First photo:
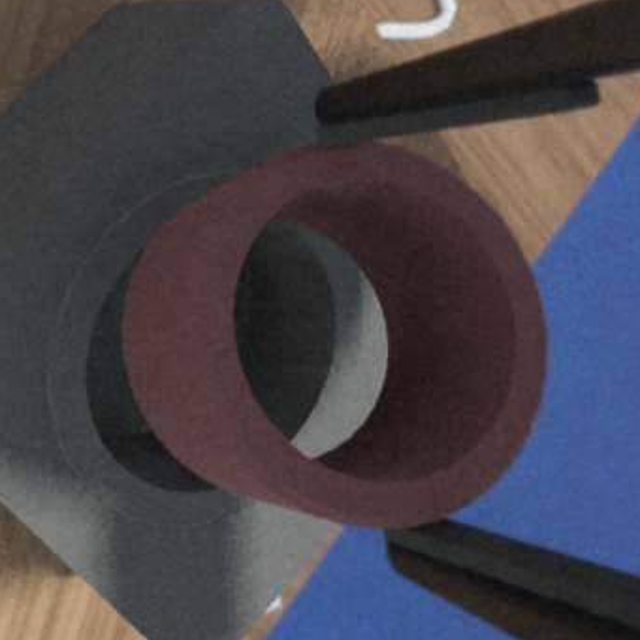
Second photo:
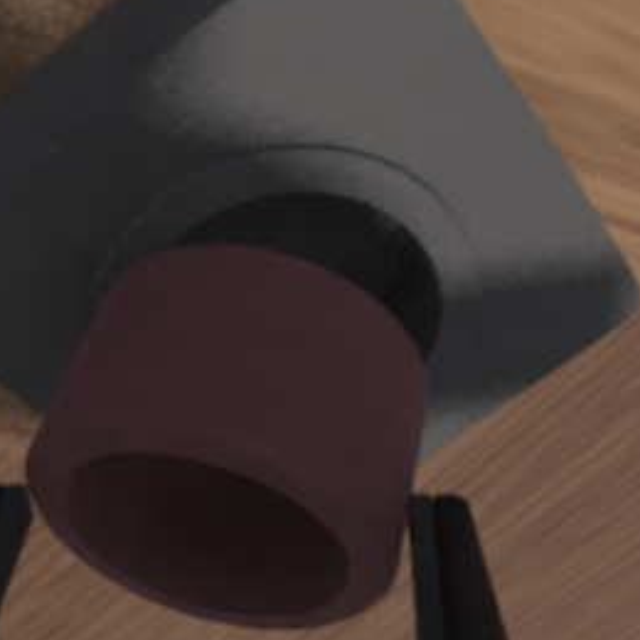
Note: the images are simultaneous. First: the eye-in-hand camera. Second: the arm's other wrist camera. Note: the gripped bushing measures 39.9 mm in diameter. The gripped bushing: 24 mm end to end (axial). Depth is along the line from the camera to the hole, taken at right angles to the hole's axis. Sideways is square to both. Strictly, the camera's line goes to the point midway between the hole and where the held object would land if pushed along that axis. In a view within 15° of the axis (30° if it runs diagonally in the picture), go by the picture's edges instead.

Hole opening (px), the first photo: (217, 354)
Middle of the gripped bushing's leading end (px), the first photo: (274, 337)
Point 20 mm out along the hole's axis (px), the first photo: (317, 409)
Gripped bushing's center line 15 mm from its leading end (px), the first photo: (334, 330)
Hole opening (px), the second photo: (289, 332)
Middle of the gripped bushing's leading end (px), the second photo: (258, 374)
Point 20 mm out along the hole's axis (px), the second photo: (319, 439)
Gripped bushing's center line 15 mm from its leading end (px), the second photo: (224, 477)
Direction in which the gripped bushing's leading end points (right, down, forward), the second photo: [0.19, -0.65, 0.74]
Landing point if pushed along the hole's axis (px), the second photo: (248, 325)
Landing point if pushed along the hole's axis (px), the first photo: (228, 315)

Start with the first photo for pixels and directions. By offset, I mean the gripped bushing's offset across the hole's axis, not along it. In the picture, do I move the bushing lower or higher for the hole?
Move it lower in the picture.

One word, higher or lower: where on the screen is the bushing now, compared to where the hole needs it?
higher

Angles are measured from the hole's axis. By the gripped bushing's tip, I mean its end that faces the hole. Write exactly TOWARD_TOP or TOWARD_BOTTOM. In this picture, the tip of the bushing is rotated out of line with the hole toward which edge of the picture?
TOWARD_BOTTOM

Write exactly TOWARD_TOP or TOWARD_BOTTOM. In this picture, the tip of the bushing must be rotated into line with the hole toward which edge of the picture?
TOWARD_TOP

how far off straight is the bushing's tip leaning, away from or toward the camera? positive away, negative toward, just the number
+21.2°
